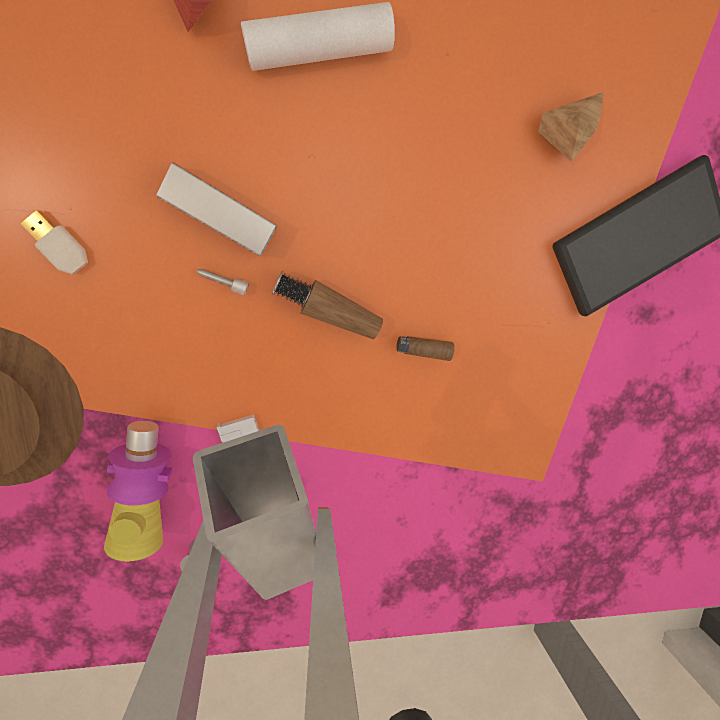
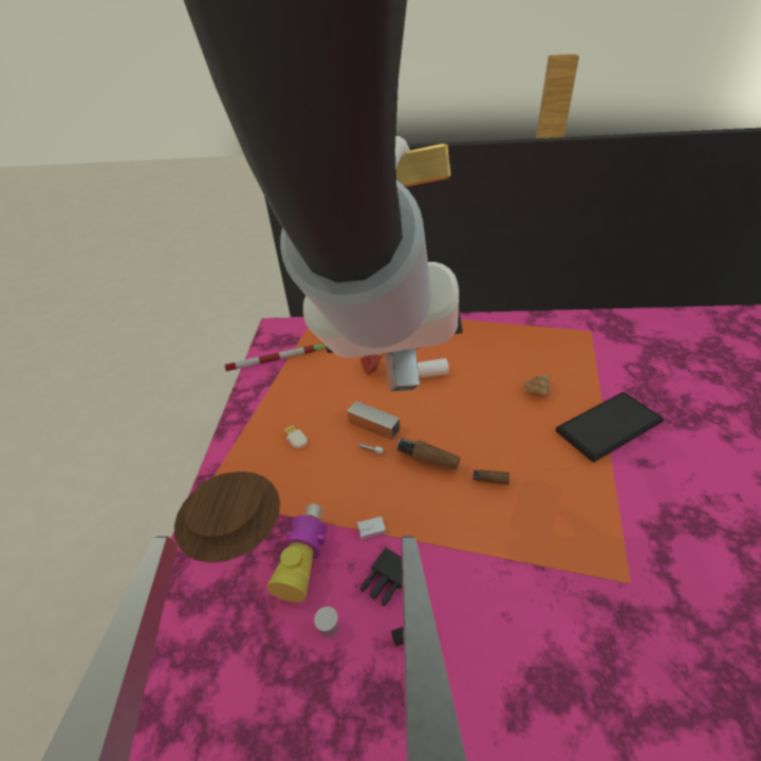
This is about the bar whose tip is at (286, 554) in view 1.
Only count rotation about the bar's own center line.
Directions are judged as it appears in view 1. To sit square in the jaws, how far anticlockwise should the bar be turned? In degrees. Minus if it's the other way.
-22

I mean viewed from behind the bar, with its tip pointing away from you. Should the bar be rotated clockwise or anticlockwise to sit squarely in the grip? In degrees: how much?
22 deg clockwise

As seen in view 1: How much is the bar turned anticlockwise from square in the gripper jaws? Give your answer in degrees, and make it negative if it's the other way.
22

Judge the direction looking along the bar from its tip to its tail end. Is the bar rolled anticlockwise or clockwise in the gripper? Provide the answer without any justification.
clockwise
